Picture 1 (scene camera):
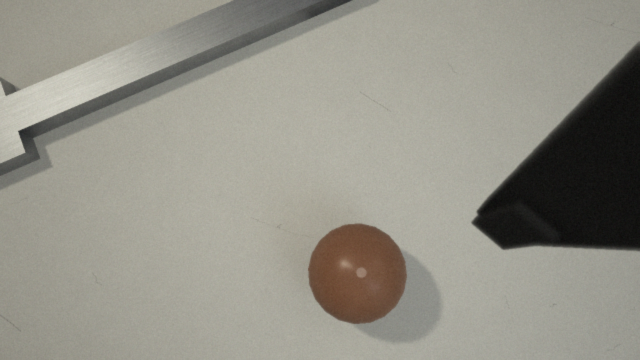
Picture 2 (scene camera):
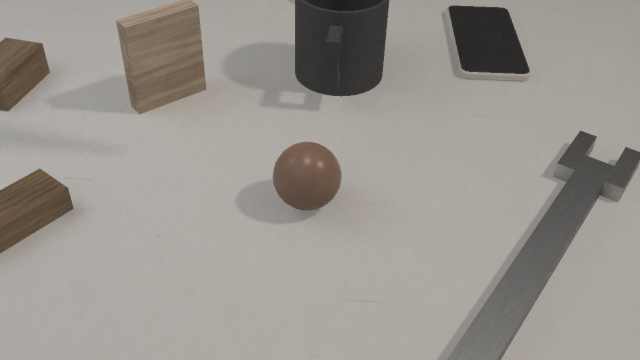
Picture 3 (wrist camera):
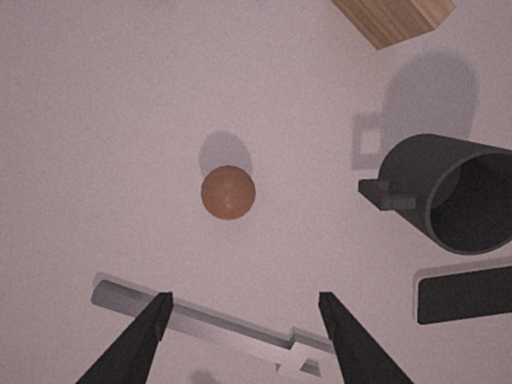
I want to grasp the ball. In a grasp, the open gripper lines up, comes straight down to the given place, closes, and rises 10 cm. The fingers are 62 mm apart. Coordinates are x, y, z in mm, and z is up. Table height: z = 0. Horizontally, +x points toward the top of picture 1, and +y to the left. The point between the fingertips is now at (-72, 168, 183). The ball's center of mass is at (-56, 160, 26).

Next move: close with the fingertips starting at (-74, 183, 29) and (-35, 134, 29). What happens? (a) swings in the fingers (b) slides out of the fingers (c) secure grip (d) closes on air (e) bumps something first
c
